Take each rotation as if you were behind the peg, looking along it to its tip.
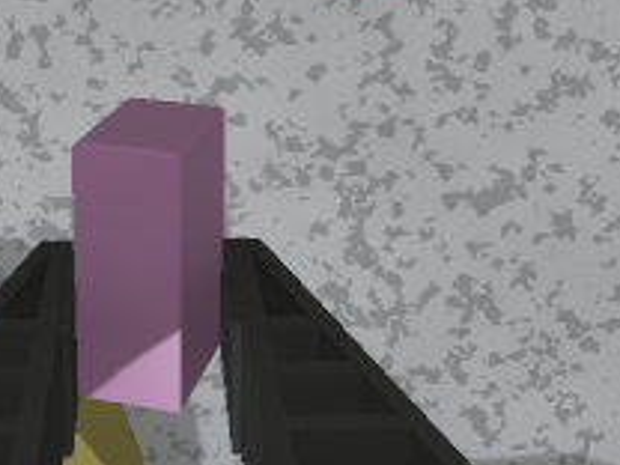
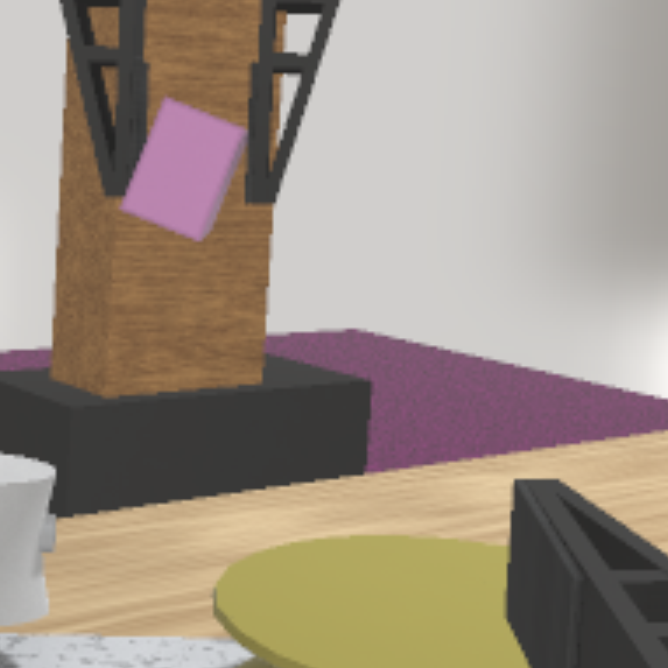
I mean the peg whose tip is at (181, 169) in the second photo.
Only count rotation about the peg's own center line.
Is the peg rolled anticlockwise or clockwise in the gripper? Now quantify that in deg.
anticlockwise, 19.5°

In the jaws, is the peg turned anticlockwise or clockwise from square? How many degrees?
anticlockwise, 19.5°
